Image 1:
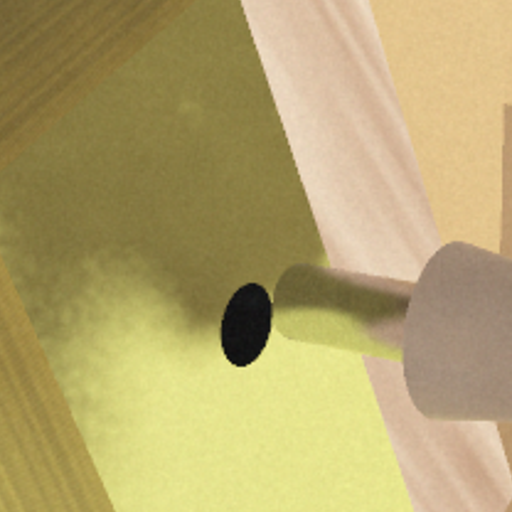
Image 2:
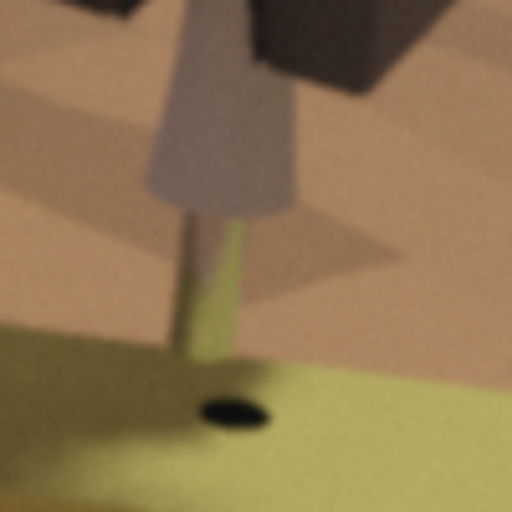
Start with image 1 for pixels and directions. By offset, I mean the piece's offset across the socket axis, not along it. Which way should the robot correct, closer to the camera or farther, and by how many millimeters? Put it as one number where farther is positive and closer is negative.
+3.0 mm
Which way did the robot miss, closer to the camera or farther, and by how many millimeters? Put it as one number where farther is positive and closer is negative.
-3.0 mm
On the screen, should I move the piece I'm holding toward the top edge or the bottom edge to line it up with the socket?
bottom
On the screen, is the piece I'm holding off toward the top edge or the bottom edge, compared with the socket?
top
